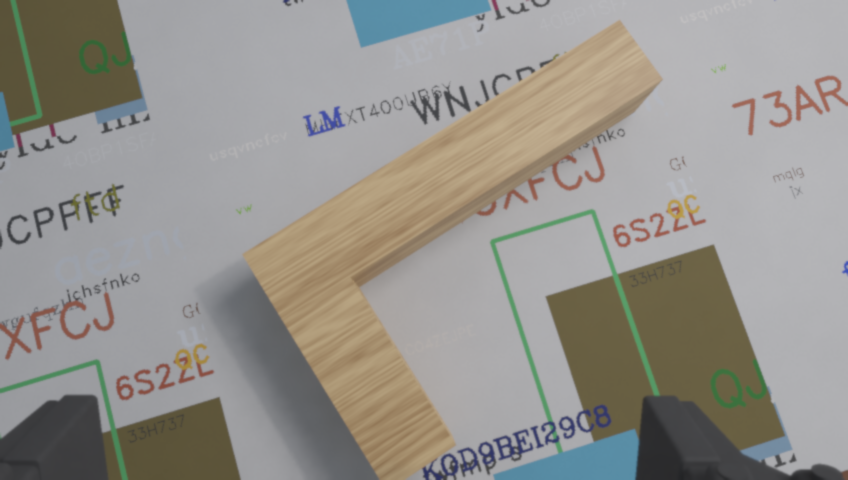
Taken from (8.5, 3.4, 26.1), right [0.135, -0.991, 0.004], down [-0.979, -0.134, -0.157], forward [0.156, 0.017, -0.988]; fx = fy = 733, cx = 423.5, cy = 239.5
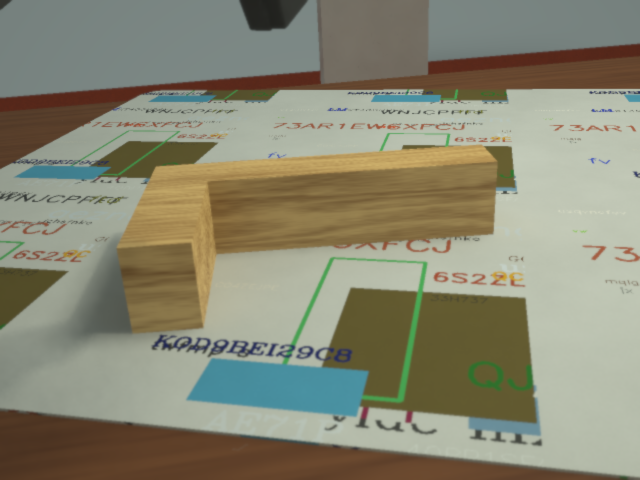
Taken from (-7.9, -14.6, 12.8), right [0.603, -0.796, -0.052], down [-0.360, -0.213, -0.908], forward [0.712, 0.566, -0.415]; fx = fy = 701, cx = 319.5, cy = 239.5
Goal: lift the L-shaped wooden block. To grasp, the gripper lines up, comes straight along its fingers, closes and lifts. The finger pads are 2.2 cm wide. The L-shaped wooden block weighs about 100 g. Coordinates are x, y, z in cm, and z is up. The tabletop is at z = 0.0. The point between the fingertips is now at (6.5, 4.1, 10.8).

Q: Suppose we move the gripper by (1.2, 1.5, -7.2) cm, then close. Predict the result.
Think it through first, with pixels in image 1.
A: Open fingertips: (167, 370) and (523, 370)
Their height above the table: 3.6 cm
Way in: clear.
The fingers overlap it by 0.2 cm from their tips.
They meet a corner or a slope.
That's too steep for friction to hold.
Answer: It slips out of the fingers as they lift.

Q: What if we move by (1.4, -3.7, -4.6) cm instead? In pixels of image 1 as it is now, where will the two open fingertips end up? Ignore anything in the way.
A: (326, 393) and (730, 394)

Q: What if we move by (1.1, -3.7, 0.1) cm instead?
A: (293, 419) and (823, 420)

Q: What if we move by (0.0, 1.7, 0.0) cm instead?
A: (24, 436) and (555, 437)

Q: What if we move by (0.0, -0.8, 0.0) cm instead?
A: (145, 453) and (677, 454)
